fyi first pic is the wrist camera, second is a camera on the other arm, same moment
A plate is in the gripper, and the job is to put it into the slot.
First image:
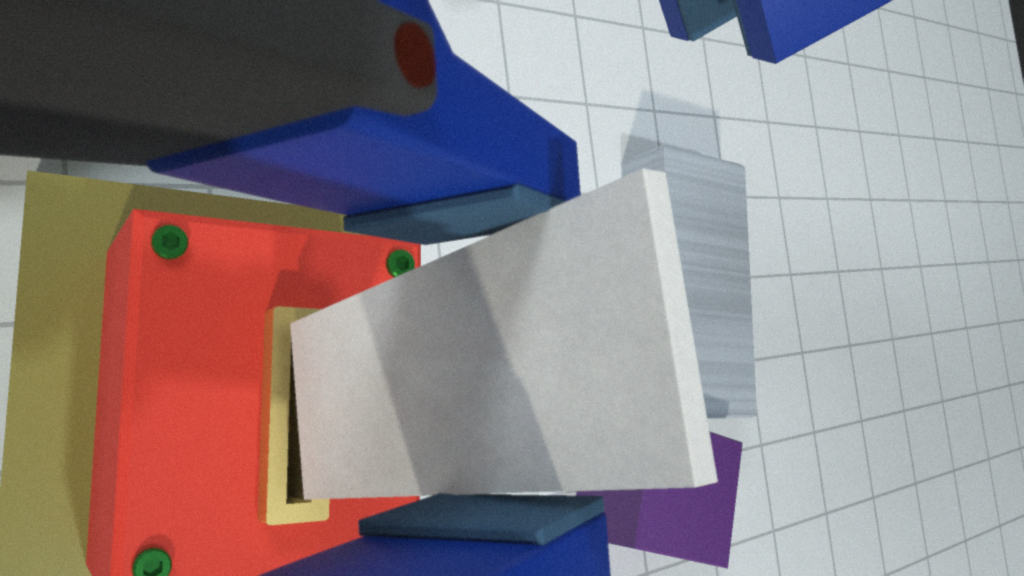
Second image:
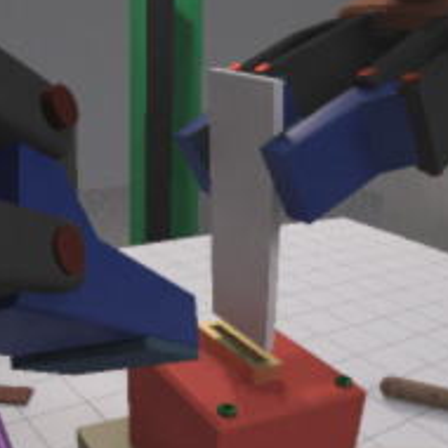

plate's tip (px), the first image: [305, 409]
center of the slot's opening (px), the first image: [301, 413]
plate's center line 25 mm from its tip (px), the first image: [381, 391]
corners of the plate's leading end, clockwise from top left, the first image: [289, 323], [307, 323], [321, 496], [303, 499]
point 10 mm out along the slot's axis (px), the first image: [321, 412]
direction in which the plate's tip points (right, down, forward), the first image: [-0.62, 0.22, 0.75]
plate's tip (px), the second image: [241, 330]
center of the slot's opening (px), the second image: [237, 342]
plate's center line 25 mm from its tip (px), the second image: [243, 257]
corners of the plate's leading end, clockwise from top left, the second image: [211, 312], [219, 310], [273, 349], [265, 352]
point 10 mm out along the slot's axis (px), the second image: [239, 313]
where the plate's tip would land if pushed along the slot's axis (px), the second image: [240, 342]
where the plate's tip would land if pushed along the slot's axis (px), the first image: [297, 409]
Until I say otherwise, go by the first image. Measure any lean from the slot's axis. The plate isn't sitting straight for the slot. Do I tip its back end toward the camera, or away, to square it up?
Toward
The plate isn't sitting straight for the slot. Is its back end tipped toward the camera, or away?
Away
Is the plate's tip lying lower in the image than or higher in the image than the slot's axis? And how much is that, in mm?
higher, 1 mm
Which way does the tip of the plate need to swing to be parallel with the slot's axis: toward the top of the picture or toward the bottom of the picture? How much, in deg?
up, 5 degrees
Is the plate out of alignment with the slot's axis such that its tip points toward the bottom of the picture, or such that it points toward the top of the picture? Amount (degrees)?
down, 5 degrees
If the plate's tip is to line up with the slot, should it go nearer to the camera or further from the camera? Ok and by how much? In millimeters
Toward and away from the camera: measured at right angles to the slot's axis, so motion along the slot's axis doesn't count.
further, 1 mm
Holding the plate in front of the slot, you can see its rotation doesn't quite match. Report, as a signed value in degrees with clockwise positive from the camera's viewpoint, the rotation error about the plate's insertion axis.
-5 degrees
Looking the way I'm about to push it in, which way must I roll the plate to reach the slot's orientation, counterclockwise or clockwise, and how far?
Clockwise, 5°.
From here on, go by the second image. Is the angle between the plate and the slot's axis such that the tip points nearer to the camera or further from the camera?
further
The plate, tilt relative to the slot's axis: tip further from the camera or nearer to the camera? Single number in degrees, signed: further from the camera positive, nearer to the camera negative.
8
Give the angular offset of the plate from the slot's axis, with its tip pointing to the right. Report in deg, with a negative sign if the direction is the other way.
2
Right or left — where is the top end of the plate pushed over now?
It is pushed over to the left.
